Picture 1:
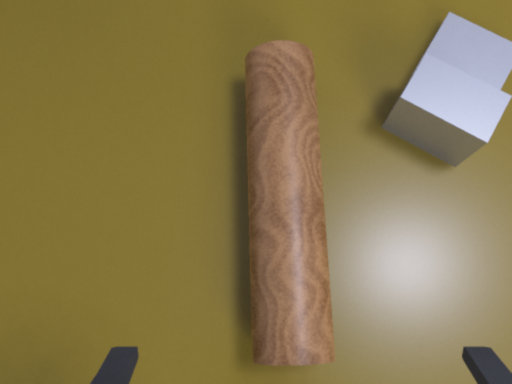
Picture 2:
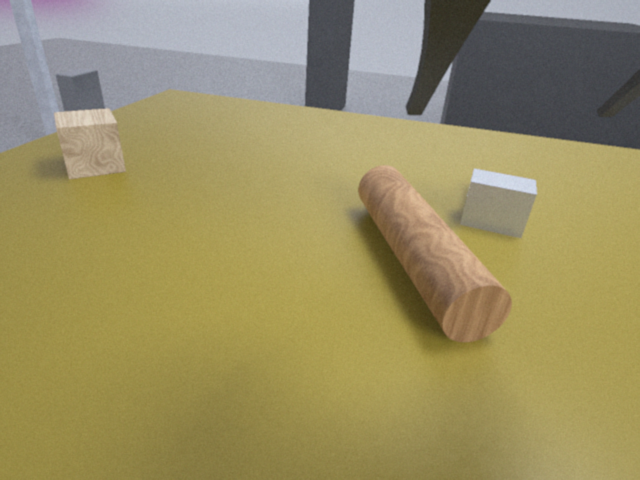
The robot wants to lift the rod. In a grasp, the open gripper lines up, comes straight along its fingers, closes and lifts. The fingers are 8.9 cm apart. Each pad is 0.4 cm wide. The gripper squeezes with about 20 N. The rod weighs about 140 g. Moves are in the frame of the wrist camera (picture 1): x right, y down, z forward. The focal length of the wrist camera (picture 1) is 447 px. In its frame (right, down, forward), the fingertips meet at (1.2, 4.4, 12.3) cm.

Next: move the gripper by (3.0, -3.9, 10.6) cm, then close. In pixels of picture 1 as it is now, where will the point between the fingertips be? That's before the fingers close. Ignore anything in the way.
(337, 201)

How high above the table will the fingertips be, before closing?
3.8 cm

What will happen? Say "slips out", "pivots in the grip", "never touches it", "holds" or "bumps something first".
slips out

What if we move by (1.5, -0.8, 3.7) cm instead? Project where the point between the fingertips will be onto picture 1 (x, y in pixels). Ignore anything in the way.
(332, 291)

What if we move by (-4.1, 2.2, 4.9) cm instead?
(181, 362)

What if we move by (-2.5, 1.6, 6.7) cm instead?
(224, 333)

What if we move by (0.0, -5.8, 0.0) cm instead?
(299, 141)

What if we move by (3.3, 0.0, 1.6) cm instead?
(402, 333)

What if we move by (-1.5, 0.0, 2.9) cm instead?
(246, 321)

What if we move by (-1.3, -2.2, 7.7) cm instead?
(252, 240)
